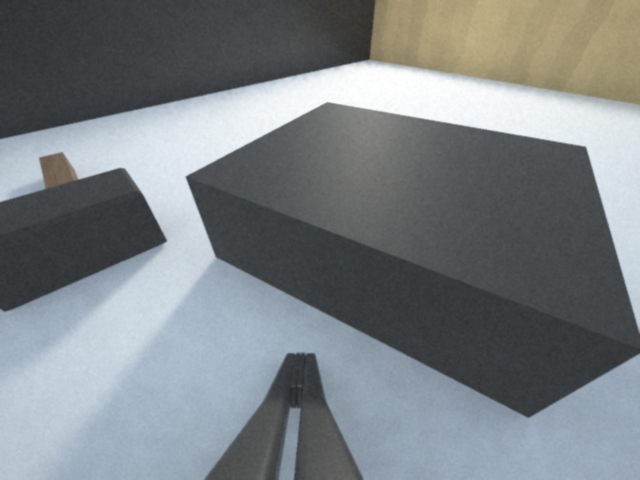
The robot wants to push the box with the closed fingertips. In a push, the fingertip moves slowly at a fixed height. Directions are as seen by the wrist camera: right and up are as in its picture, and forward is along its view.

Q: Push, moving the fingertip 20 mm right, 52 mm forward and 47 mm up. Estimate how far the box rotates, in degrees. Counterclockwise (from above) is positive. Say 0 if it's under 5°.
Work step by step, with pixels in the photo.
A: The push goes from (301, 361) to (332, 265).
In the photo, it goes mostly up.
The center of mass is at (392, 204). Projected to the push's height, it's at (386, 231).
The push's line passes left of the center of mass.
Pushing up, left of the center of mass, turns it clockwise.
Answer: -6
